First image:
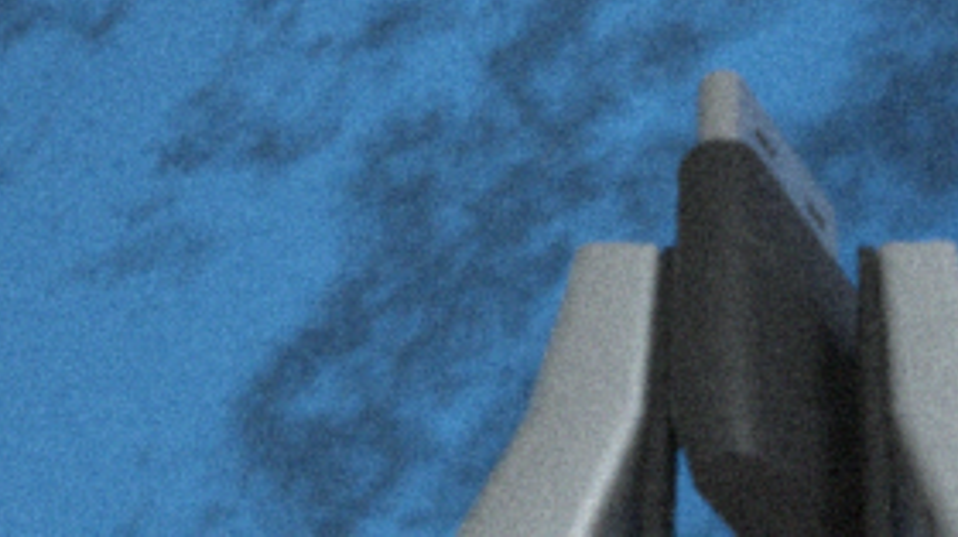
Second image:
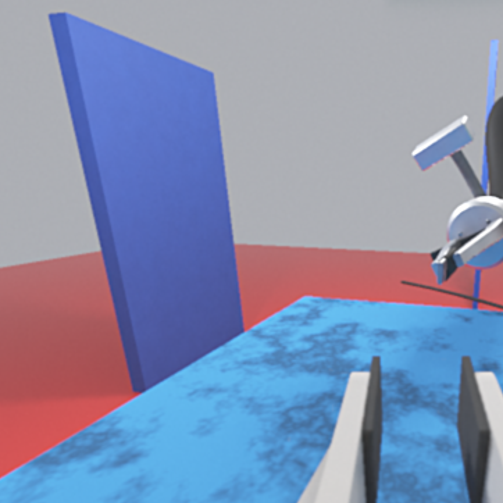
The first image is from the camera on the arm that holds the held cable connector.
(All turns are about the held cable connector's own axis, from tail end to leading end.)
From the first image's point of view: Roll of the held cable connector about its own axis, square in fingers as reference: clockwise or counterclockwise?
Counterclockwise
